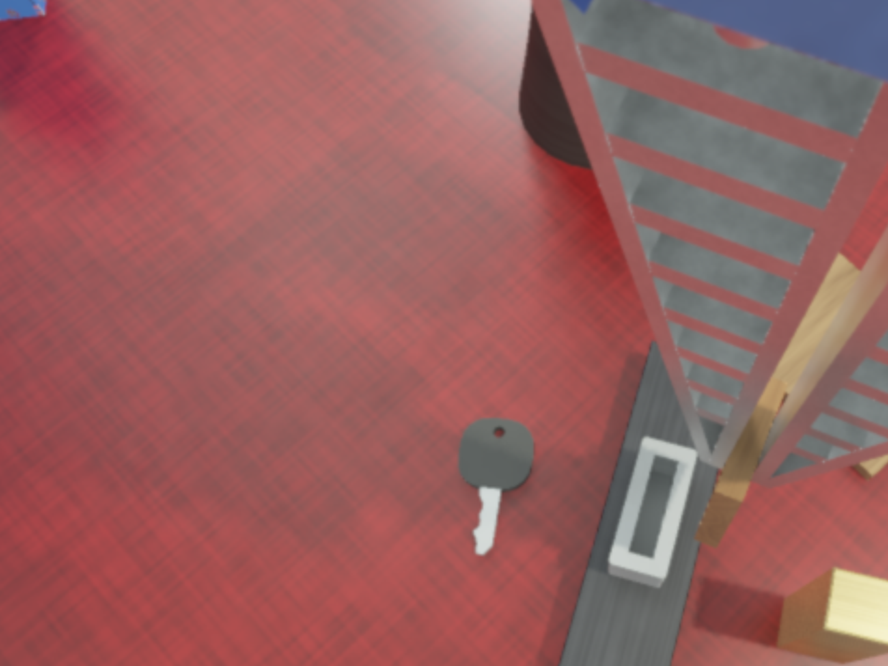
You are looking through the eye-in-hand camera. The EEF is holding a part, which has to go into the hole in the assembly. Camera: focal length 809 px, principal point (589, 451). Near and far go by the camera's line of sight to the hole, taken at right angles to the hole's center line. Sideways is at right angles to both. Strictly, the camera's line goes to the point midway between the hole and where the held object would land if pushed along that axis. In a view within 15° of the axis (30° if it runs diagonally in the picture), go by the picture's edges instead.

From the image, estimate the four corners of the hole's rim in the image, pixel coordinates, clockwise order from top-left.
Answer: (654, 454), (679, 460), (653, 559), (627, 552)
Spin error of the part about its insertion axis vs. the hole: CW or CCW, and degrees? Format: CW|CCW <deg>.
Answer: CW 7.7
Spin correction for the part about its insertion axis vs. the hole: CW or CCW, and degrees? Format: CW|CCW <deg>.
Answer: CCW 7.7
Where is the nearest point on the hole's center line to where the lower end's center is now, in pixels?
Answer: (662, 477)
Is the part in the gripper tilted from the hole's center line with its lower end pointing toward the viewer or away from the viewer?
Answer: Toward
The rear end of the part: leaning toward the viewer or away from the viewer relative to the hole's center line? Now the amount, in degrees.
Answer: 1.7 degrees away
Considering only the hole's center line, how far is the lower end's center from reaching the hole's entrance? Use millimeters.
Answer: 28.8 mm
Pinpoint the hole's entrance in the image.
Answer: (654, 505)
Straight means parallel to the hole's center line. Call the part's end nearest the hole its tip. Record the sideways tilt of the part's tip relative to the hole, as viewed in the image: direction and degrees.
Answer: Right, 1.5°
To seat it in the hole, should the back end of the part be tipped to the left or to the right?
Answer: right
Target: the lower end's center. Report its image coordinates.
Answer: (725, 493)
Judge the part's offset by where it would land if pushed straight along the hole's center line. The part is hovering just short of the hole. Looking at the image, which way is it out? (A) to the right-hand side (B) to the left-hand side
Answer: A
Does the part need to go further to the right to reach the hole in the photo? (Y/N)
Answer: N
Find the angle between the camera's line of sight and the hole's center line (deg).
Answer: 15.4
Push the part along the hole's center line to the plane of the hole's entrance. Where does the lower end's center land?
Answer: (709, 519)
